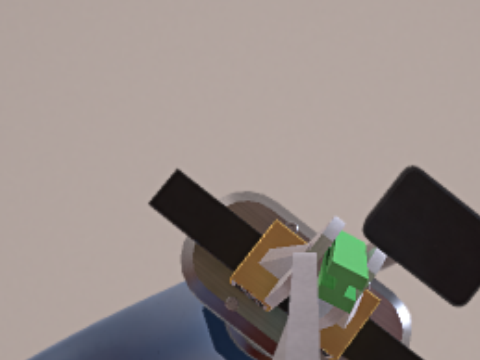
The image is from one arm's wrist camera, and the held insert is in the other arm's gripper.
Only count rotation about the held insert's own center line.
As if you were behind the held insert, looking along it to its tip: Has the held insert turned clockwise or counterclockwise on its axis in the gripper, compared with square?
Clockwise
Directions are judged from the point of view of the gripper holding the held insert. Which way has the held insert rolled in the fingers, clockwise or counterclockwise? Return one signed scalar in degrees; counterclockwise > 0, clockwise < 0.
-10.4
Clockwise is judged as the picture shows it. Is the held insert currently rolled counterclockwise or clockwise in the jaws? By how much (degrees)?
Counterclockwise, 10.4 degrees
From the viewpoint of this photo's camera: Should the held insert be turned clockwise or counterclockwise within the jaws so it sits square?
Clockwise
